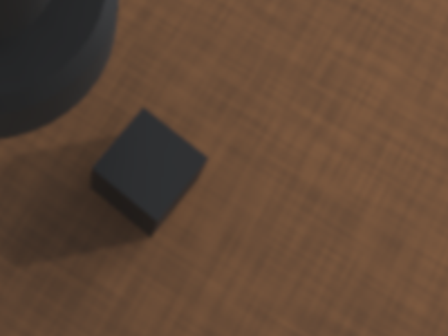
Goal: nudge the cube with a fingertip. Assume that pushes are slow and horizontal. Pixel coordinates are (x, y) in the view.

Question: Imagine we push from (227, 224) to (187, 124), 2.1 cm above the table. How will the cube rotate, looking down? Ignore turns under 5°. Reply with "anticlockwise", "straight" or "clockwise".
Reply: anticlockwise
